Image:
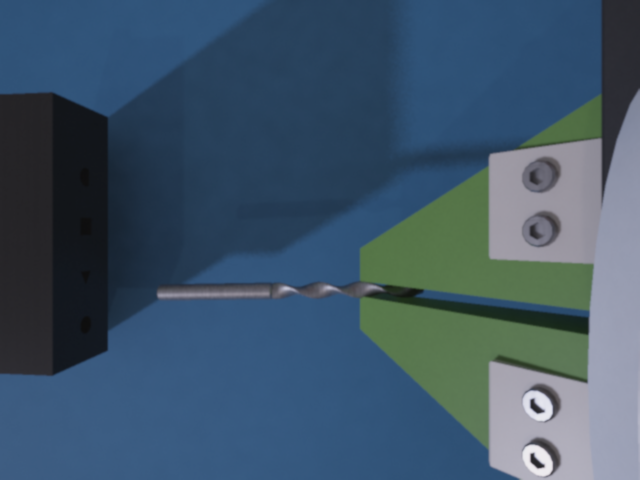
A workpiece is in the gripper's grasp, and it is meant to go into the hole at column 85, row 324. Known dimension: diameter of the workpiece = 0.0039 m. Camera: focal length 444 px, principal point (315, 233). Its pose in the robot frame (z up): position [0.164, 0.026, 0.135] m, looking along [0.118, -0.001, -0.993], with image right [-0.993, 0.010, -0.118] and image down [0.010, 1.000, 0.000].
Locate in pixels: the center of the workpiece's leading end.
(160, 292)

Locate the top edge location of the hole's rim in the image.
(86, 316)

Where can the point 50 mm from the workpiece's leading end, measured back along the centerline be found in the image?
(370, 289)

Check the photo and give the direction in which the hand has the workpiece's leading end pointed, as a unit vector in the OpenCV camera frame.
[-0.99, 0.03, 0.14]

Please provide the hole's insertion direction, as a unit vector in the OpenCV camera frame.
[-0.99, 0.00, 0.12]

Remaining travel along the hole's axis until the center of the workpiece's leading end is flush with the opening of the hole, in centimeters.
1.94 cm

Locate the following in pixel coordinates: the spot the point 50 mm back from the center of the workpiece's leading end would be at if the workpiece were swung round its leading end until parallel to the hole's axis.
(370, 295)

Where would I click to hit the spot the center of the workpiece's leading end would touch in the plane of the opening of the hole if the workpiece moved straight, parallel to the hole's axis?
(84, 291)

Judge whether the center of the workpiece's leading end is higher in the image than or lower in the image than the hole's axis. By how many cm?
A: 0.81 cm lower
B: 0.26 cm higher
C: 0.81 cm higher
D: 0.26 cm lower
C

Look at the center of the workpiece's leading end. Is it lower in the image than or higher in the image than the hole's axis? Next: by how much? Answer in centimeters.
higher, 0.81 cm

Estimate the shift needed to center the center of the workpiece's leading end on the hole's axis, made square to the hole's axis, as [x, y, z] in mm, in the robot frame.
[0.1, 8.3, -0.5]

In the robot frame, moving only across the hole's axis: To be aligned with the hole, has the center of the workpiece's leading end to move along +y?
yes

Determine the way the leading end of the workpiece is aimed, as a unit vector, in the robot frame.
[1.00, 0.02, -0.02]

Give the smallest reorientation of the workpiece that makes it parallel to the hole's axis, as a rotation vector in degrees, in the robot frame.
[0, -1, -2]

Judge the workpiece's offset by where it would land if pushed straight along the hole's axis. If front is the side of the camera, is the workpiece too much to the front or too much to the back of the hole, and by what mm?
Too much to the front, 2.0 mm.

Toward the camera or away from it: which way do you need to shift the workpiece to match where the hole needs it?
Away

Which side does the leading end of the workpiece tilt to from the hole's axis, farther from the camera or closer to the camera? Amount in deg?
farther, 2°

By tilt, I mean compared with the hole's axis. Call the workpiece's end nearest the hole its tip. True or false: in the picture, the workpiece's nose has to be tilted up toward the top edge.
True
